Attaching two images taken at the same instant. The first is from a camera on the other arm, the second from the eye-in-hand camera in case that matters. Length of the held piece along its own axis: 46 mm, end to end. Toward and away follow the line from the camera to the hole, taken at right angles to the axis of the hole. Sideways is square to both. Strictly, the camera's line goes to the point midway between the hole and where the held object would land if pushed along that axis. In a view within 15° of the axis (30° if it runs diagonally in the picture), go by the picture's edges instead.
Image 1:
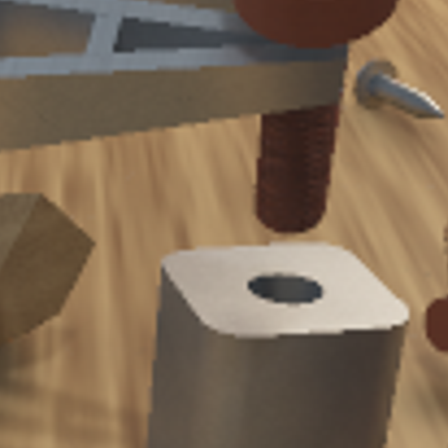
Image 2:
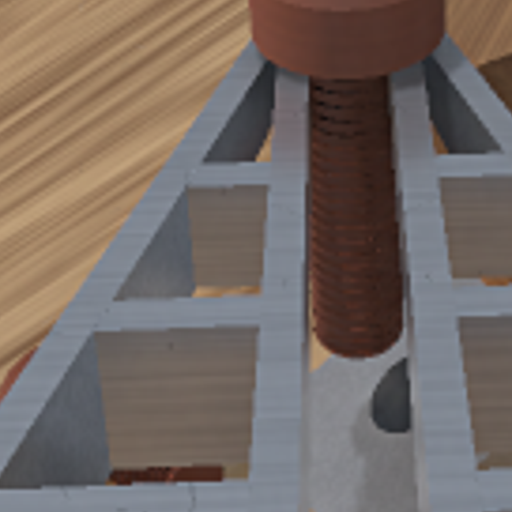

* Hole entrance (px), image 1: (285, 288)
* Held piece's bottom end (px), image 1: (289, 208)
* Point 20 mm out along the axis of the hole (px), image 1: (303, 149)
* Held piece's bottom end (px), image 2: (358, 328)
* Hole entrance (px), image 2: (411, 391)
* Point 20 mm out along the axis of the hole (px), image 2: (319, 269)
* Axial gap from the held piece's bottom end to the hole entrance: 12 mm
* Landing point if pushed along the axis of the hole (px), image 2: (411, 397)
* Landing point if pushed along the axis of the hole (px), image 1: (279, 287)
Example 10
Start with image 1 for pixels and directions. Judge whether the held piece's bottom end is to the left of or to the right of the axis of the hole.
Left
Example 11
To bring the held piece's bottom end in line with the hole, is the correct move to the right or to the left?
Right
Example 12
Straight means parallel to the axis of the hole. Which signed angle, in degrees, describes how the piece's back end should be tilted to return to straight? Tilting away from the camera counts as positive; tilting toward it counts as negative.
+29°
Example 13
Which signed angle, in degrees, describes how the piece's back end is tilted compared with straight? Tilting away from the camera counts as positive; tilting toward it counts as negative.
-29°
